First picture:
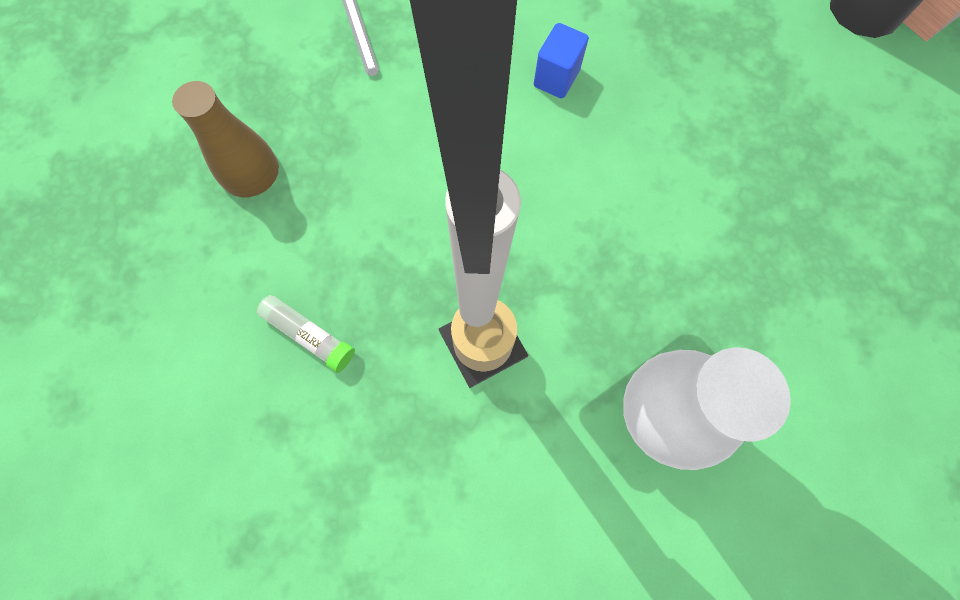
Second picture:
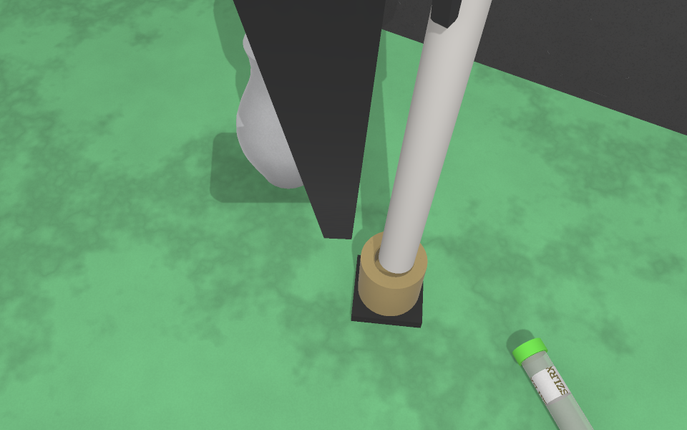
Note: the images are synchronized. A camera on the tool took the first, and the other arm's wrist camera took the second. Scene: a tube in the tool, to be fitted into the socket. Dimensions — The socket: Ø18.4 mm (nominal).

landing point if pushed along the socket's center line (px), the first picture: (476, 316)
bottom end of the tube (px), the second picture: (396, 258)
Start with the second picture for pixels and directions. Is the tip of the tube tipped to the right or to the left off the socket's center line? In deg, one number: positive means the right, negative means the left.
-2.0
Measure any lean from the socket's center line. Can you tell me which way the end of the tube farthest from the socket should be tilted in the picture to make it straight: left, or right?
Left
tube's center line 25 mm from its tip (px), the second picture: (405, 224)
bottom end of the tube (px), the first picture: (476, 309)
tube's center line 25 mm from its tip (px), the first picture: (477, 299)
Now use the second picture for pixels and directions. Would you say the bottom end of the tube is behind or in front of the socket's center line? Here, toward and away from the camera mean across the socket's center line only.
in front
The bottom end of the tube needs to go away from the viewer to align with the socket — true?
yes
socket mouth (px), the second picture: (394, 258)
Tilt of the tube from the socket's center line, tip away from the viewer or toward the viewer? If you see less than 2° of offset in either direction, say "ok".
toward
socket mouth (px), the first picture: (484, 328)
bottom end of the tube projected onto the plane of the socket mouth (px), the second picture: (393, 271)
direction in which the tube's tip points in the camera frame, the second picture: [-0.08, 0.63, 0.78]
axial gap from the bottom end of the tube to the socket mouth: 12.6 mm
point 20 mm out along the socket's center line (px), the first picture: (485, 318)
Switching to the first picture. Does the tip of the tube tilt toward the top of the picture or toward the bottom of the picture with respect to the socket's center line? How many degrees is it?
5.9° up
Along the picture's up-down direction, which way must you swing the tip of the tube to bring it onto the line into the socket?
Downward
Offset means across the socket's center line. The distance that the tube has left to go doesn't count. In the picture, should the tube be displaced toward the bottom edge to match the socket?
Yes
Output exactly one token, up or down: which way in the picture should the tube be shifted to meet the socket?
down
